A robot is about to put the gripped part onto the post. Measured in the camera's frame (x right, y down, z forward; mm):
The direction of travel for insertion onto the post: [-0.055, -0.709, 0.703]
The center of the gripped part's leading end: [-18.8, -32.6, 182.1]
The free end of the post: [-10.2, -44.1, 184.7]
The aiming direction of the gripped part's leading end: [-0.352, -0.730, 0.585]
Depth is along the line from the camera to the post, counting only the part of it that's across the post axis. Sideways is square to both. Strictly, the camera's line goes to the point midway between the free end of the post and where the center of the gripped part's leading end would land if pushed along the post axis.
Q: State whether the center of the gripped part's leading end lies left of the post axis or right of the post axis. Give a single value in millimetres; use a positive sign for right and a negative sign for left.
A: -8.7
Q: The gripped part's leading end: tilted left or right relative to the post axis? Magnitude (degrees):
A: left, 18°
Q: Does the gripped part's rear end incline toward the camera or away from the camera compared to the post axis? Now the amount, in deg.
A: away, 5°
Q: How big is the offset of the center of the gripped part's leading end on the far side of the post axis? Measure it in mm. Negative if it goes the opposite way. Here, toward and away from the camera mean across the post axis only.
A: +6.7
